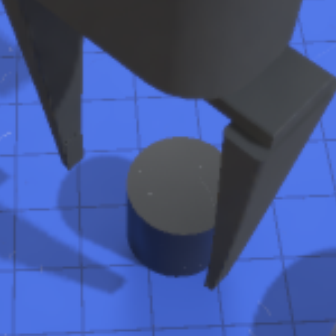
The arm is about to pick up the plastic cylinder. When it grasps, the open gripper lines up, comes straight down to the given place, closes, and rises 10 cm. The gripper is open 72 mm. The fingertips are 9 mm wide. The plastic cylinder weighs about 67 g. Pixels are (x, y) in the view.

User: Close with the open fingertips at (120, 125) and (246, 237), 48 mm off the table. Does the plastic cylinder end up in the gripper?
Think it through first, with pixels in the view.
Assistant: Way in: clear.
Between the pads: nothing. They close 2 mm short of it.
Answer: No
